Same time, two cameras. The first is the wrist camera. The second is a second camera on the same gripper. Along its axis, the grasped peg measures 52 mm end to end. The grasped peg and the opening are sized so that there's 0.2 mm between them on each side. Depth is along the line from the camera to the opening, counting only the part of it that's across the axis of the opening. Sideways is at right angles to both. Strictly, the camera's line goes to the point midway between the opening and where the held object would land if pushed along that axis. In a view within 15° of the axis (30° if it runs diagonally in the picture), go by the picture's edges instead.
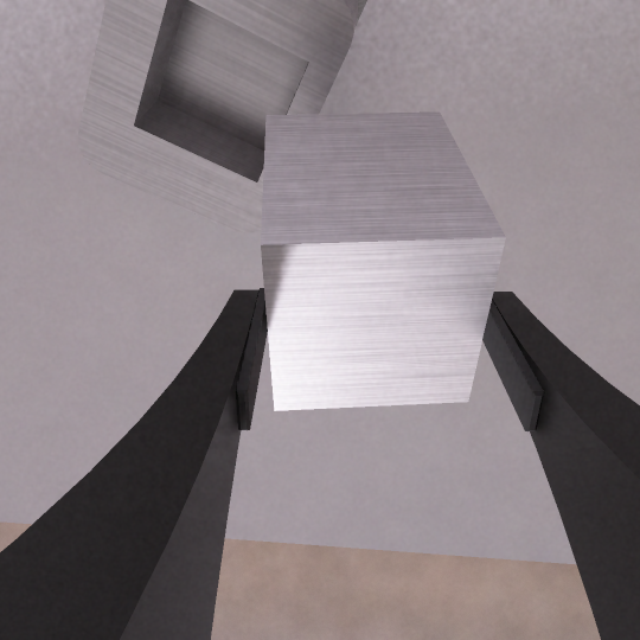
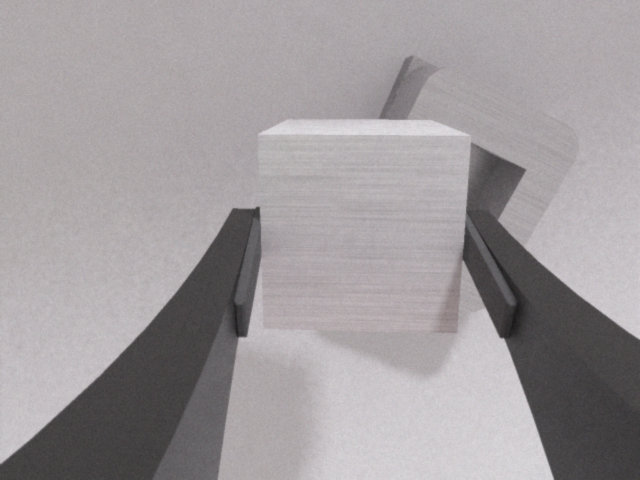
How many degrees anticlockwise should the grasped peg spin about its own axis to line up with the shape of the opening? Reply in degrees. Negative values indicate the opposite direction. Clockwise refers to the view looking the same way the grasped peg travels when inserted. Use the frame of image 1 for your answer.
-25
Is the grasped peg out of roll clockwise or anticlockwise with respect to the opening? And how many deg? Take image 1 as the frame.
25 degrees anticlockwise
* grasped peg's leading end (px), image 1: (351, 191)
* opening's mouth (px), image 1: (217, 95)
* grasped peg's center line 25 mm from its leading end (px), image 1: (361, 249)
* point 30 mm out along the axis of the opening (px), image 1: (190, 133)
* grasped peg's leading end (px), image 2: (357, 189)
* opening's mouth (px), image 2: (452, 197)
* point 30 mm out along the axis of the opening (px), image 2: (483, 220)
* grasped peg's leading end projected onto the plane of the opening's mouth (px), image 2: (342, 166)
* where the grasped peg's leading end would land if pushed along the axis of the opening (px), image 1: (356, 139)
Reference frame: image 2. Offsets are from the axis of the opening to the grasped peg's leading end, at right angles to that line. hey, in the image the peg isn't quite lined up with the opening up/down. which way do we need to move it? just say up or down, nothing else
down
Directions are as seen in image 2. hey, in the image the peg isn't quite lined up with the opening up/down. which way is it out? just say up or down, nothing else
up
